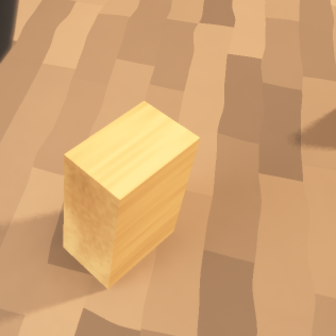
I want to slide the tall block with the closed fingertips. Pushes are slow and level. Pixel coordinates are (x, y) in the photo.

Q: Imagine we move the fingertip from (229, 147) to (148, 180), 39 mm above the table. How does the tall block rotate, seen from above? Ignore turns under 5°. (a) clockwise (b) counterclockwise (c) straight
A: c
